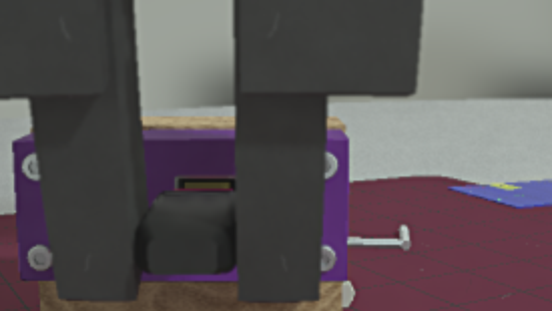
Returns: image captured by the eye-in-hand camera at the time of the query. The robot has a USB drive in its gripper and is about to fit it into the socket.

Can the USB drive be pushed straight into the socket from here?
Yes. It's lined up and straight, so slide it straight in.
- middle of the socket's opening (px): (206,190)
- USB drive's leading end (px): (203,200)
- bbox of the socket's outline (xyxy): [177, 178, 236, 201]
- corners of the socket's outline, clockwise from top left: (177,178), (236,178), (236,201), (177,201)
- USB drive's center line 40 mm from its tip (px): (185,248)
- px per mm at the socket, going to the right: 4.7
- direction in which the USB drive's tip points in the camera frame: [0.00, -0.21, 0.98]
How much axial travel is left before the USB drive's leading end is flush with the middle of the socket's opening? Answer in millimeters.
Can't tell exactly when looking along the axis: roughly 0 to 18 mm. A side view would settle it.
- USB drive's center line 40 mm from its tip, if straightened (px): (185,249)
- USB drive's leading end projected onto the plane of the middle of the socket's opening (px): (206,190)
